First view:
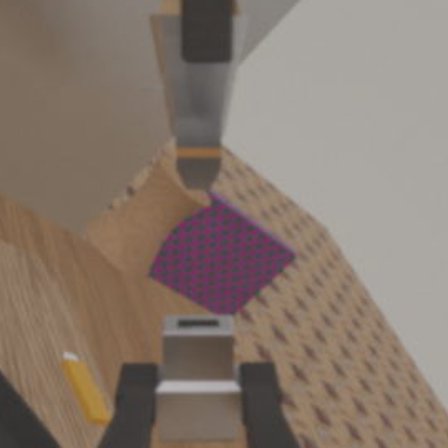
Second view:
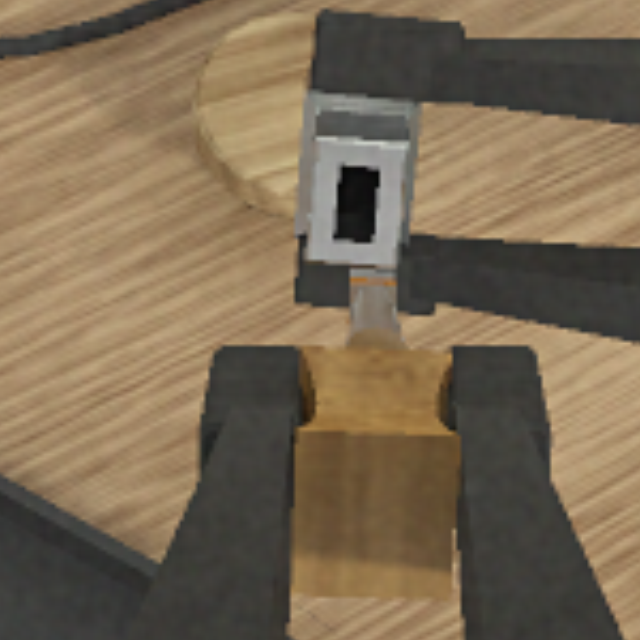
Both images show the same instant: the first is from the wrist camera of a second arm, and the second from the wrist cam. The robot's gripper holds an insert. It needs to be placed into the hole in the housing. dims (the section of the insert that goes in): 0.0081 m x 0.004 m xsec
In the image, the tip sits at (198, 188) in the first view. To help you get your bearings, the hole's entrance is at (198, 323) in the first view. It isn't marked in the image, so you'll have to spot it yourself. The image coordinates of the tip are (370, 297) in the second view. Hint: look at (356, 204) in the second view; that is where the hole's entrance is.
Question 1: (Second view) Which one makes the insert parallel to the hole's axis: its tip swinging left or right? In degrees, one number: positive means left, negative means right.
-0.3
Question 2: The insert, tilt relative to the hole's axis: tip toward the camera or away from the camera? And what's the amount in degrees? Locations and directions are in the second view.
Away, 0.3°
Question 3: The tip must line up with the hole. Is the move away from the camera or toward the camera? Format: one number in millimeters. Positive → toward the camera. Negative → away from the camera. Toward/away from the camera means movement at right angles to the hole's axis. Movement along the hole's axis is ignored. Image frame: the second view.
0.0
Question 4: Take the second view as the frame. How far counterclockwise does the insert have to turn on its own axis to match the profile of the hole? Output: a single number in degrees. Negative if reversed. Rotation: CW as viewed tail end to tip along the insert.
-2.5
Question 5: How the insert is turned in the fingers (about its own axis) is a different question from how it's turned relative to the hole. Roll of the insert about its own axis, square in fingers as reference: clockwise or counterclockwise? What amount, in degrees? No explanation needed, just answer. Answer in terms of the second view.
Clockwise, 2.8°
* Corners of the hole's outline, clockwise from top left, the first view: (177, 319), (219, 319), (219, 327), (177, 327)
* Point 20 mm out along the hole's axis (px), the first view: (197, 223)
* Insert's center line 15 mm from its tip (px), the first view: (198, 102)
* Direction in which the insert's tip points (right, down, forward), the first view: [-0.02, 0.91, 0.41]
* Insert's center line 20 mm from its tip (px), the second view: (372, 381)
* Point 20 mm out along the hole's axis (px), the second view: (355, 271)
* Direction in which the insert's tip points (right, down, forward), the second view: [-0.04, -0.39, 0.92]
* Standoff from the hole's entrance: 26.8 mm
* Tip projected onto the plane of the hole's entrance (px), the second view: (370, 205)
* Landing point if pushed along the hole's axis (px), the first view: (198, 325)
